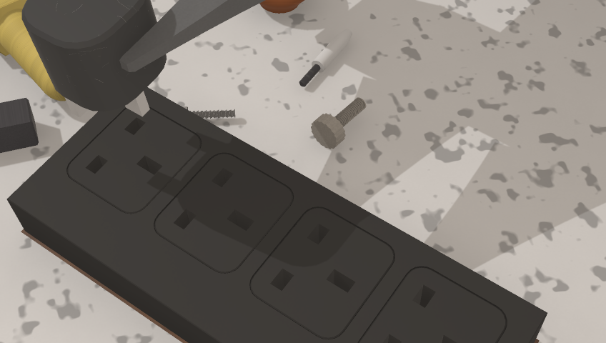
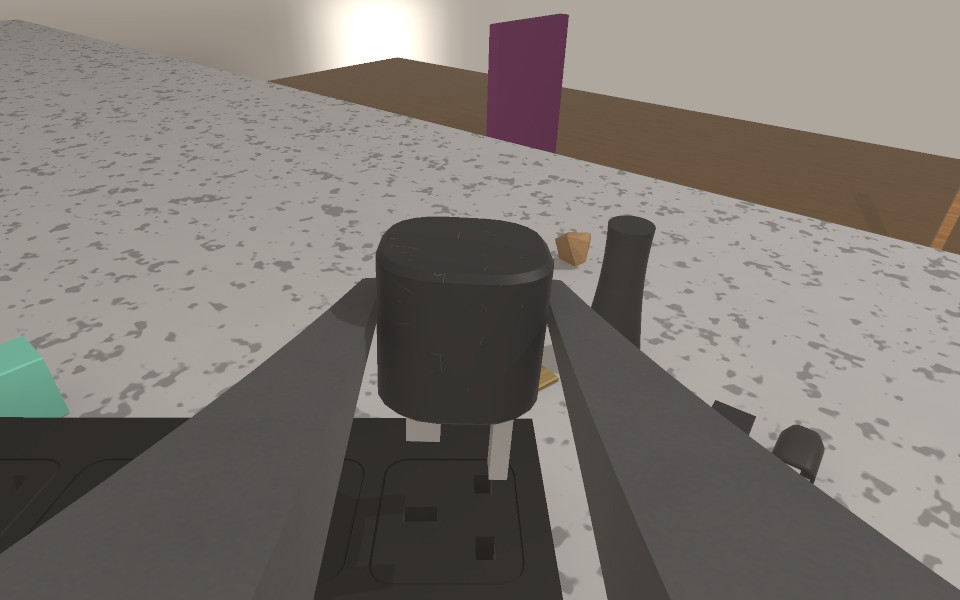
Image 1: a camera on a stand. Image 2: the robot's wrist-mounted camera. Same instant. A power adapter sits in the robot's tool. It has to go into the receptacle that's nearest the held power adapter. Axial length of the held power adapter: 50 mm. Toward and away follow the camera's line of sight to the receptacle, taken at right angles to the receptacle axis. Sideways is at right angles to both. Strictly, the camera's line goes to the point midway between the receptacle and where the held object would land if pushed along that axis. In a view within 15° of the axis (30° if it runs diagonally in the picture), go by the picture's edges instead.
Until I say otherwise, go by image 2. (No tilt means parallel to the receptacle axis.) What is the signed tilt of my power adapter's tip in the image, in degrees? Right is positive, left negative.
-2.4°

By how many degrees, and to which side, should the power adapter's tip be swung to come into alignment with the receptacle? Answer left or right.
2.4 degrees, right

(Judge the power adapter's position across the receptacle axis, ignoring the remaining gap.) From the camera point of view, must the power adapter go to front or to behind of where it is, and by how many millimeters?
To behind, 3.6 mm

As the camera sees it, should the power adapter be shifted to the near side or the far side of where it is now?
the far side

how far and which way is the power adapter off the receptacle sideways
1.6 mm right
